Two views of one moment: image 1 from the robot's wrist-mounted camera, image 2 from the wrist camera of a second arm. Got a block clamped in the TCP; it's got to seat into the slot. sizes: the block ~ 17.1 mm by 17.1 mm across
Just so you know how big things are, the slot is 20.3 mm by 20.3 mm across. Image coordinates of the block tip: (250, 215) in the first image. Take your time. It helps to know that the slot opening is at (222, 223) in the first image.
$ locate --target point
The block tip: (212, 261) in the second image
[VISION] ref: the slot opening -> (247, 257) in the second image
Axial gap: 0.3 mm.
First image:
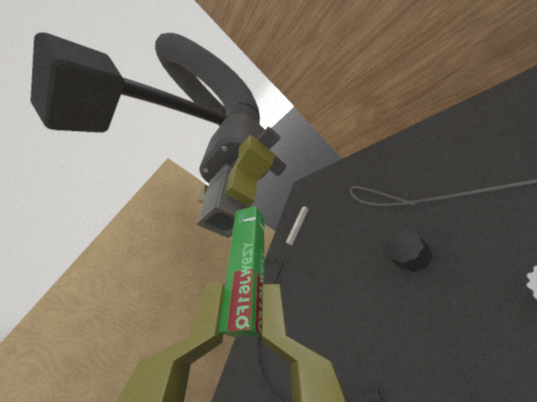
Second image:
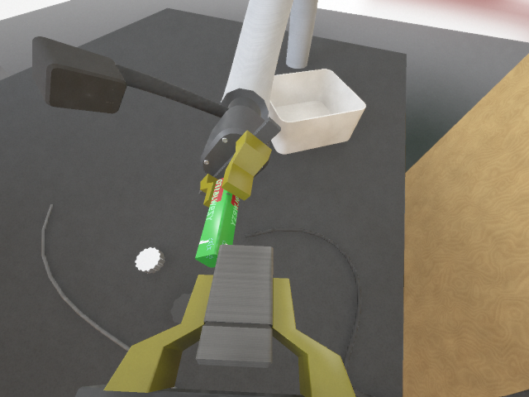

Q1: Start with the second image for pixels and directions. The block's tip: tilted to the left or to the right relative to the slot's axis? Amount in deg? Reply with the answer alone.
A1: 1 degree right
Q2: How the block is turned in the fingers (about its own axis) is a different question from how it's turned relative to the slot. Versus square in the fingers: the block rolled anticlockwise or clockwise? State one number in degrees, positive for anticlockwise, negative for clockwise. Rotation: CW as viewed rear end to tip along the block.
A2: +22
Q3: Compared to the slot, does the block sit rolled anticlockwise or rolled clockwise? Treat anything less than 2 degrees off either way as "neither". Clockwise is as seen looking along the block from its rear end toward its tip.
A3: clockwise
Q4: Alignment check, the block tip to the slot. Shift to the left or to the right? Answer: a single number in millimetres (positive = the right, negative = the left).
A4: +21.3
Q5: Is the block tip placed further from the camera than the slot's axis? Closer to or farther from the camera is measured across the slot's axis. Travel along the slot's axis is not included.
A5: yes
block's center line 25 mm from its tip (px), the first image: (248, 245)
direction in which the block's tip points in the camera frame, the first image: [0.00, -0.74, 0.68]
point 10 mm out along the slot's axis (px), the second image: (249, 242)
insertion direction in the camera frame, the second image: [-0.04, 0.75, -0.67]
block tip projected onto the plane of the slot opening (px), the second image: (212, 261)
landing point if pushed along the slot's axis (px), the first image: (250, 215)
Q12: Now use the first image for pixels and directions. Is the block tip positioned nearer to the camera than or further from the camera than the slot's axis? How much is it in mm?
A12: 15.5 mm nearer
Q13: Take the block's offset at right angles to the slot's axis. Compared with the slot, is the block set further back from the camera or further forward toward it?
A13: Further forward
